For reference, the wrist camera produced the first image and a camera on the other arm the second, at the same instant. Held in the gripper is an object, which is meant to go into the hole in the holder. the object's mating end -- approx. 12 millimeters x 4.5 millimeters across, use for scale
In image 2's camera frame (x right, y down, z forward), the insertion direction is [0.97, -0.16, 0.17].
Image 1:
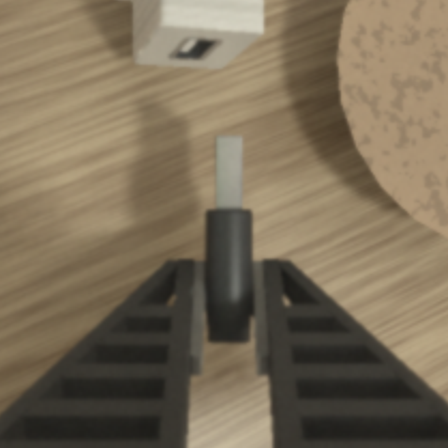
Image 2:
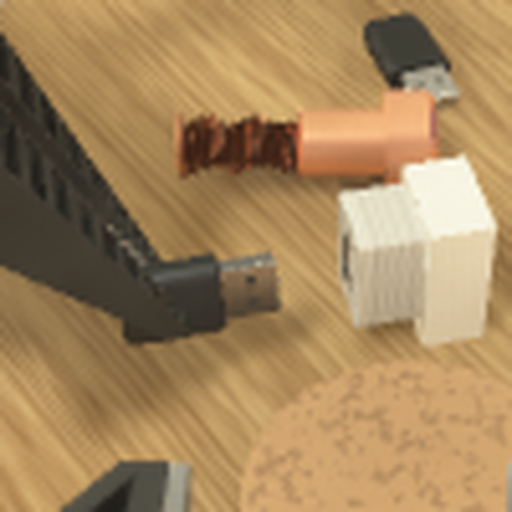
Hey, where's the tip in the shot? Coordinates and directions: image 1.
[228, 140]
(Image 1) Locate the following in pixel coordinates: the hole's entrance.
[194, 49]
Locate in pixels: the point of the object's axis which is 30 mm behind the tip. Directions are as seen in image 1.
[228, 318]
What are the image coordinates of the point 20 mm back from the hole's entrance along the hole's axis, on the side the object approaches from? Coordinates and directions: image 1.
[195, 162]
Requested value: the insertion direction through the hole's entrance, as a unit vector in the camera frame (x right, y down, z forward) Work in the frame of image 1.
[-0.01, -0.99, 0.15]
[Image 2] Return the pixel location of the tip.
[276, 280]
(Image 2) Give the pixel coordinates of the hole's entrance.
[347, 261]
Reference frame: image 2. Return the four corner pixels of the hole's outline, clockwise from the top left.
[345, 233], [350, 249], [349, 288], [344, 272]
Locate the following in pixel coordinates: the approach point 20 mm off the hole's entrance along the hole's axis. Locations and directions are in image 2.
[256, 276]
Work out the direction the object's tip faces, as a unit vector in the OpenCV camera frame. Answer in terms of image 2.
[0.97, -0.18, 0.15]
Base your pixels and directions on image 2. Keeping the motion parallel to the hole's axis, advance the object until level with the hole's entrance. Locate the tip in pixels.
[353, 268]
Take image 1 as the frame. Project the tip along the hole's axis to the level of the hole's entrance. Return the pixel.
[227, 46]
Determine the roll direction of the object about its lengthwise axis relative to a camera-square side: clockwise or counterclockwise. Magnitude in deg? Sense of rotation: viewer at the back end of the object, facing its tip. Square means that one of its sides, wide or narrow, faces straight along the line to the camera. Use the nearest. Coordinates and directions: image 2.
Can't tell exactly from this view: probably between 37° clockwise and 5° counterclockwise. A closer look or another angle would help.
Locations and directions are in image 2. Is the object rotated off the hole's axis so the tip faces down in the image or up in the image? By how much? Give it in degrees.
Up, 1°
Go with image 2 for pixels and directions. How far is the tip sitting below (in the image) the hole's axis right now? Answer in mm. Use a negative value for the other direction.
+1.7
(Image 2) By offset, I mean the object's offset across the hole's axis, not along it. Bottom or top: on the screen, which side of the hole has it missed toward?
bottom
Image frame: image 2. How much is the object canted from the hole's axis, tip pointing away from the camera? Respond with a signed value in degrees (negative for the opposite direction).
-2
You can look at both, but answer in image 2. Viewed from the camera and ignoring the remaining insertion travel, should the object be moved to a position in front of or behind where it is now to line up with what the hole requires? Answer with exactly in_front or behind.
behind
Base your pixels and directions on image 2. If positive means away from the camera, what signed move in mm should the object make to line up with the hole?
+5.7 mm
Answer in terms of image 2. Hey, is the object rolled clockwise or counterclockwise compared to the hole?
Counterclockwise
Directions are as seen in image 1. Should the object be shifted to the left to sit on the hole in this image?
Yes
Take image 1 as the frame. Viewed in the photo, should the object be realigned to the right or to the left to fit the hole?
Left
